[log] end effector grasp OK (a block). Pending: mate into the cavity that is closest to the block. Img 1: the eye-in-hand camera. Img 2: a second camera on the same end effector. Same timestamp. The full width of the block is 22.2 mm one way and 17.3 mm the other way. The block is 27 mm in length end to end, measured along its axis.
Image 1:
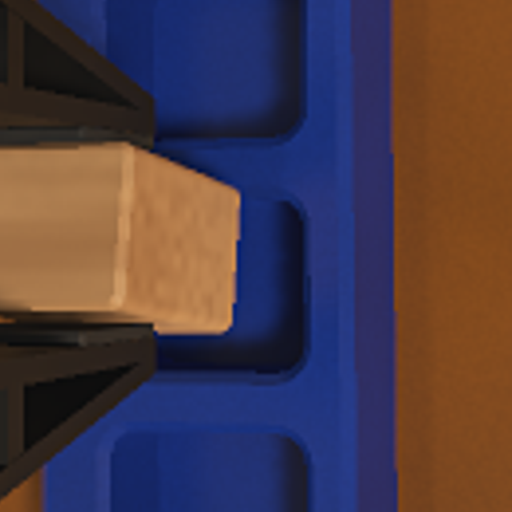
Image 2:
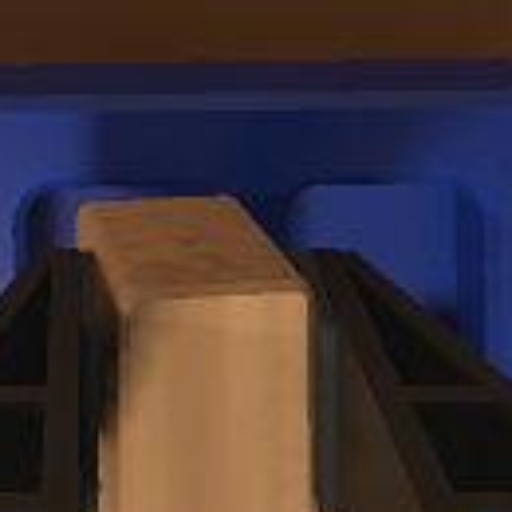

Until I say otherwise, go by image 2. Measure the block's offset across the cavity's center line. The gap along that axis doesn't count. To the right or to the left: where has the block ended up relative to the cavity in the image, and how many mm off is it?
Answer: To the right, 4 mm

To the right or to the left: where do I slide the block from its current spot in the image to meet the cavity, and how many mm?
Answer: To the left, 4 mm

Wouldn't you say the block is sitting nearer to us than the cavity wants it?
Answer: Yes

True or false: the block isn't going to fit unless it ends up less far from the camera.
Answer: False

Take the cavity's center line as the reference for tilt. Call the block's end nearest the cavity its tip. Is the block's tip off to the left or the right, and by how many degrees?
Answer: The left, 8.5°

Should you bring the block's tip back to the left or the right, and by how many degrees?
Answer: The right, 8.5°

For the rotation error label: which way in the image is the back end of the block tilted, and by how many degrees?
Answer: Right, 8.5°
